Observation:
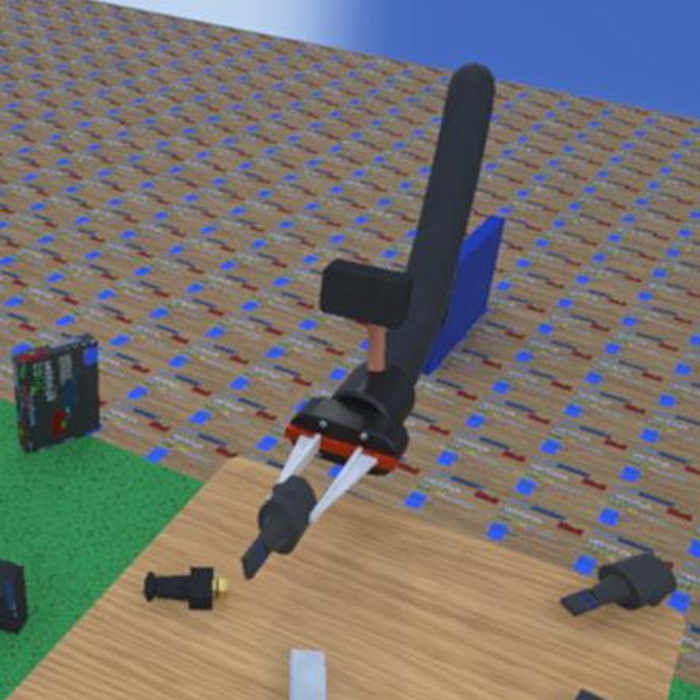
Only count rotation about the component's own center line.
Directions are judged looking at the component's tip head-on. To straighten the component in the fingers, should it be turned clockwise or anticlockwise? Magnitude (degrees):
16 deg clockwise
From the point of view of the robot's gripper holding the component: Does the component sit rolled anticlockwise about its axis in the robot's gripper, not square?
no
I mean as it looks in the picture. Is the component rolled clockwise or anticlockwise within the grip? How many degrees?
16 deg anticlockwise
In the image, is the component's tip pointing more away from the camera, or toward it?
toward
